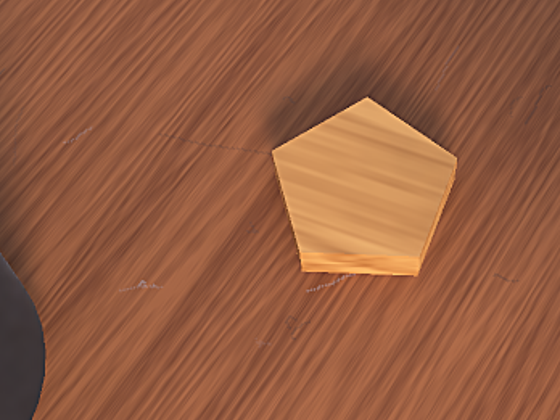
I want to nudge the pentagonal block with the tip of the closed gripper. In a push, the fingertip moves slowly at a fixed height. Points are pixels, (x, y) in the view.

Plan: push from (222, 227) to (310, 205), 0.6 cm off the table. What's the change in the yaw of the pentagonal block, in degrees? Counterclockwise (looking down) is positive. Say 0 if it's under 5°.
0
